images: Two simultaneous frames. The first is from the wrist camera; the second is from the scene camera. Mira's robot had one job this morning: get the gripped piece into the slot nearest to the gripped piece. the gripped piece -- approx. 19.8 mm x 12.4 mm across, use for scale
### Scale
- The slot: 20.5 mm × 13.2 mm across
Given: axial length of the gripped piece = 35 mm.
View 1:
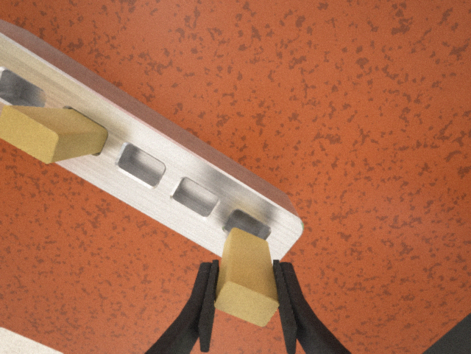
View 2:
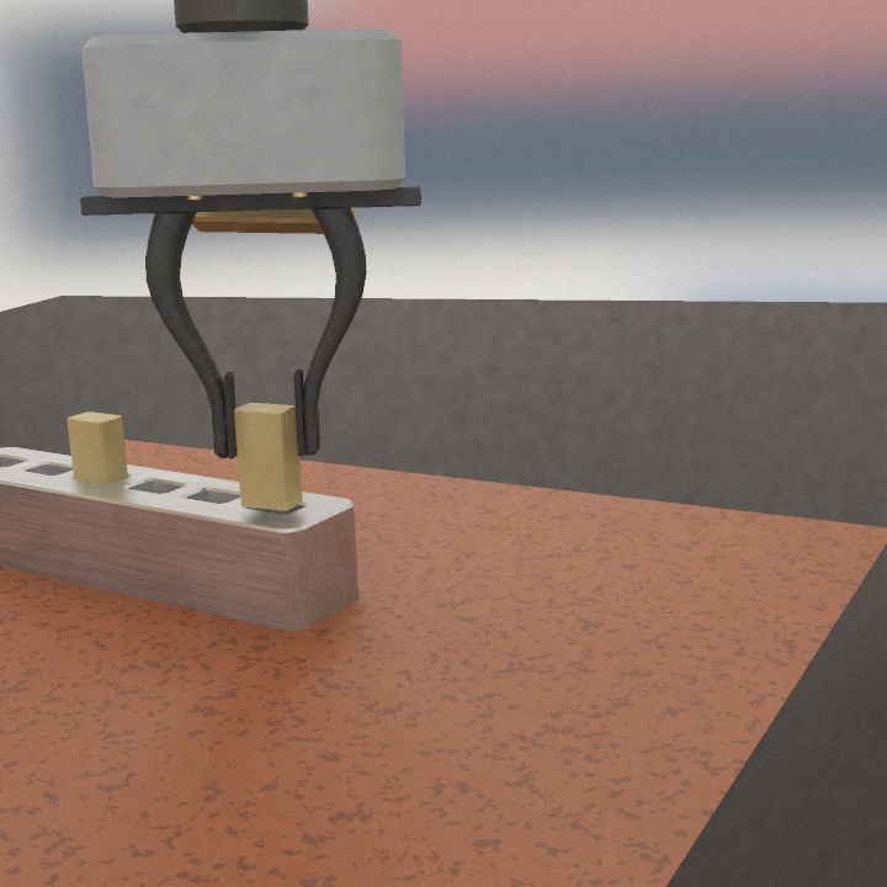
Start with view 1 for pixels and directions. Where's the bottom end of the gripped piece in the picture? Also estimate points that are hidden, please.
(246, 244)
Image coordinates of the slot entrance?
(246, 229)
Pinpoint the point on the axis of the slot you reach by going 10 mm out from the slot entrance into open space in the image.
(246, 240)
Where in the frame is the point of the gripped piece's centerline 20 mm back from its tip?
(246, 272)
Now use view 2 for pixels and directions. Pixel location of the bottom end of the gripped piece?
(272, 503)
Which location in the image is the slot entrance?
(275, 505)
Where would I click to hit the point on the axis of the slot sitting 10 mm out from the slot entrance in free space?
(273, 478)
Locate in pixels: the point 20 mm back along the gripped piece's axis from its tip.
(267, 449)
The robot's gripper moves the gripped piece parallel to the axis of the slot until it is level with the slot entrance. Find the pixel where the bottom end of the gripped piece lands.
(272, 510)
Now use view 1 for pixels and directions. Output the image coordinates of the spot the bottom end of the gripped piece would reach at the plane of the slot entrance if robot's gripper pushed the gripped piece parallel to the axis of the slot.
(246, 241)
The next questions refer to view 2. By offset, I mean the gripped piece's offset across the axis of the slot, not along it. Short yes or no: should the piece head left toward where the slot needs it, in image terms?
No
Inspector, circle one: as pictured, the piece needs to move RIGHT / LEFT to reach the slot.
Right
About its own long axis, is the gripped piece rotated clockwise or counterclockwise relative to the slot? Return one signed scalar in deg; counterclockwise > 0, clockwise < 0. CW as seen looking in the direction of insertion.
8
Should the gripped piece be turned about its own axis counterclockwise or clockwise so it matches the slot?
clockwise
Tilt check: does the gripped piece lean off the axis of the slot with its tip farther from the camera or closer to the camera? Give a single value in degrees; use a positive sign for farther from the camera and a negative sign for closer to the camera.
0
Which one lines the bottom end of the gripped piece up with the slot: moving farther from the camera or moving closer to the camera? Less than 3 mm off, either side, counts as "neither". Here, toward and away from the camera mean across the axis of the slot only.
farther
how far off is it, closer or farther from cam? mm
closer, 6 mm
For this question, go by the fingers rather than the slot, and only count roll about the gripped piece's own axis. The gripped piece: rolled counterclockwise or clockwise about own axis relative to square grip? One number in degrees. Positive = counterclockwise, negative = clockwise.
-26
